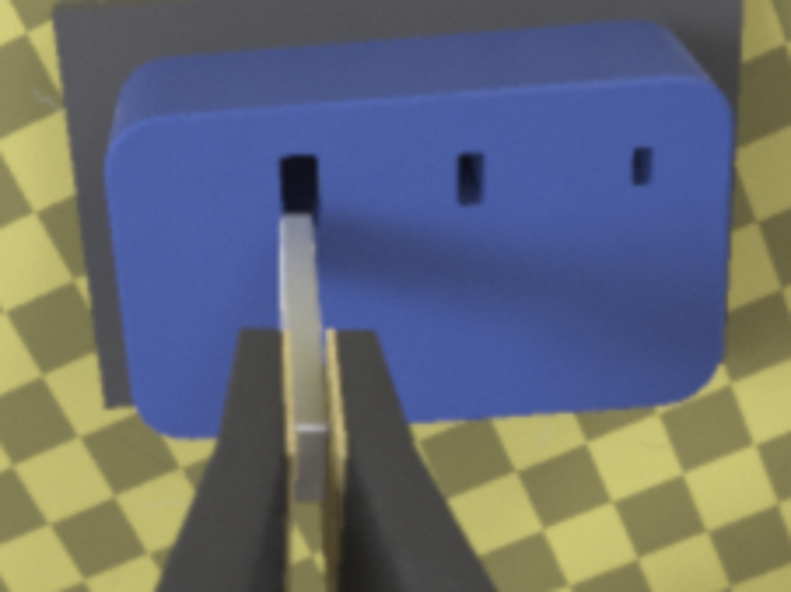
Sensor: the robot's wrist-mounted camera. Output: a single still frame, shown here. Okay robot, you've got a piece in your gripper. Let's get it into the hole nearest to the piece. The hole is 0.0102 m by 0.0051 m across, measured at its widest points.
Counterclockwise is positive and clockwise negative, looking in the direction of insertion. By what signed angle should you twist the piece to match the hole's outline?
+6°
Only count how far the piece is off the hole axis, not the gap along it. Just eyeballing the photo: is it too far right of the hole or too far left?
It's too far left.
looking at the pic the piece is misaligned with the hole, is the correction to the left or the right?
to the right
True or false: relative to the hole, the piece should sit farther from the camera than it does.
False
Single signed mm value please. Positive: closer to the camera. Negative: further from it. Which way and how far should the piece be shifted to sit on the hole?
6.2
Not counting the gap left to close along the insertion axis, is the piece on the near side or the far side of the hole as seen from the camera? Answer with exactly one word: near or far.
far
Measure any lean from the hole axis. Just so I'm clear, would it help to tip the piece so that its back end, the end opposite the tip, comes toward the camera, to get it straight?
Yes
